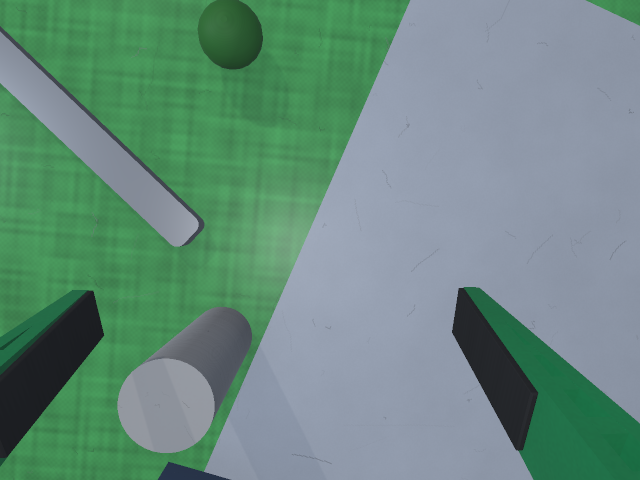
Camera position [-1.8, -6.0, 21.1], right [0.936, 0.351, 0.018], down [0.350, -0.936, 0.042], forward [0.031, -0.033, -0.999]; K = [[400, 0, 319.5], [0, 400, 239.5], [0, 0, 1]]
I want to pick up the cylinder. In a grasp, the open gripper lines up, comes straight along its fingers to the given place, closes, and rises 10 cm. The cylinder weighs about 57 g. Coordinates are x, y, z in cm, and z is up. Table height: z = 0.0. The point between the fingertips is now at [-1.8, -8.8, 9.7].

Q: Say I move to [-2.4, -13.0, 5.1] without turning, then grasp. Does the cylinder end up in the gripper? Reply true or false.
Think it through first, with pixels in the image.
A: Open fingertips: [109, 381] and [363, 379]
Their height above the table: 5.1 cm
Way in: clear.
The fingers overlap it by 3.2 cm from their tips.
Width at the pads: 3.7 cm
Once gripped, the pads press on it head-on.
Weight: about 57 g
Center of mass: [200, 362]
The pads can hold that.
Answer: true
